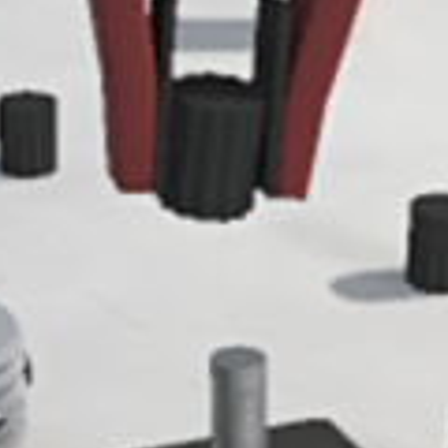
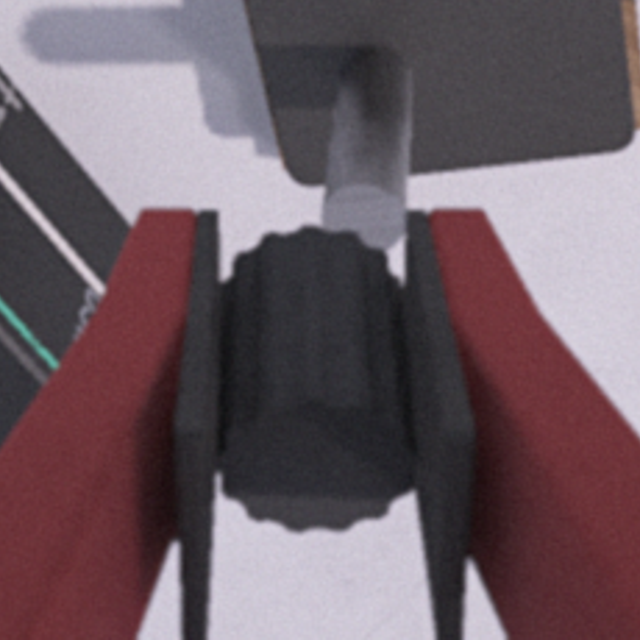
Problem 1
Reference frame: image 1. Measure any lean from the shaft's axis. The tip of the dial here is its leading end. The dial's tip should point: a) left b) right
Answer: b
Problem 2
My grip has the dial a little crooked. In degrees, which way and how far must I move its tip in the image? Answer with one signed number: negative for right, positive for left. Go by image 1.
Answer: -7°
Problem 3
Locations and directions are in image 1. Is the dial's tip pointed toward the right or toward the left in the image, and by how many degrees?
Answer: Toward the left, 7°
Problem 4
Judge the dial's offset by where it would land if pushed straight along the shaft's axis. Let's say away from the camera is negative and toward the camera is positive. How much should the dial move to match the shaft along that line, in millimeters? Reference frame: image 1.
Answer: +8 mm
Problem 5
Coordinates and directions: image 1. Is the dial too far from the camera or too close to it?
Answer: Too far from the camera, by 8 mm.
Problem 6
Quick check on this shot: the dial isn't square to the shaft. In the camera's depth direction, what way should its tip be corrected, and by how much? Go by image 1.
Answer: Toward the camera, 6°
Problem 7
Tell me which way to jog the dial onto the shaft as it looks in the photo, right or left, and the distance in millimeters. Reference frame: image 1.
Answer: Right, 5 millimeters
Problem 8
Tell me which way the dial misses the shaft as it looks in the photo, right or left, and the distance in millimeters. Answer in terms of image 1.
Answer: Left, 5 millimeters
